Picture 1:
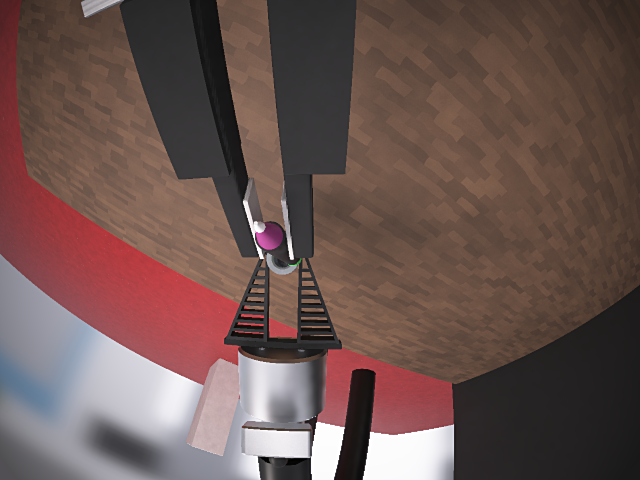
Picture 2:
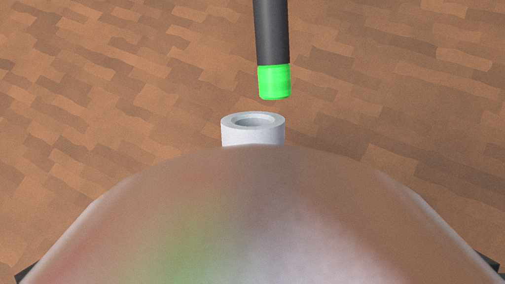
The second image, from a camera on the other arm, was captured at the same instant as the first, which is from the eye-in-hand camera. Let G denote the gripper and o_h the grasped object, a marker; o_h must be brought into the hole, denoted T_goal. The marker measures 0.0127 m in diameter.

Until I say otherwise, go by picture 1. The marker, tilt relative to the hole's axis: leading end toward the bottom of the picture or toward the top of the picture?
Down
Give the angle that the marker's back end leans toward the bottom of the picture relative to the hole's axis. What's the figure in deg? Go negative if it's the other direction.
-3
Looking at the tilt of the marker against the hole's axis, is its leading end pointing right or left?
Right
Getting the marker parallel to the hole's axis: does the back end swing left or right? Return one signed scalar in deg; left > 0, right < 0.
-3
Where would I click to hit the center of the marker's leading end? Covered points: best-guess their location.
[293, 258]
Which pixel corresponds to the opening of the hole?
[282, 258]
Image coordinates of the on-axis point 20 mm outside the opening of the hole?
[280, 257]
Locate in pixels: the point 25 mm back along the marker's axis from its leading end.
[290, 254]
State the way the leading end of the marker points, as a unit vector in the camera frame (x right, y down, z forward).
[0.00, 0.15, 0.99]
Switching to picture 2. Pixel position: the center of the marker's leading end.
[275, 97]
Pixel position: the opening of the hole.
[252, 119]
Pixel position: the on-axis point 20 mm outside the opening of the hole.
[251, 69]
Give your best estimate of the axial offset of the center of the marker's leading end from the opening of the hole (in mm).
9
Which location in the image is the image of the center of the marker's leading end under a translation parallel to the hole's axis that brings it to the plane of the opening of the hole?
[275, 118]
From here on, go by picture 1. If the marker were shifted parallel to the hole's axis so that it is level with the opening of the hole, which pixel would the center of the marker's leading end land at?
[293, 258]
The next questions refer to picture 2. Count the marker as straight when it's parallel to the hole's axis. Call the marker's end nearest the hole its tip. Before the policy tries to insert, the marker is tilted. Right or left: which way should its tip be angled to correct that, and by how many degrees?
Left, 3 degrees
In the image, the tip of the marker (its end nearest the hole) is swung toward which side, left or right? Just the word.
right
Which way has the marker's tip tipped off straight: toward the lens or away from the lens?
Toward the lens, by 3°.
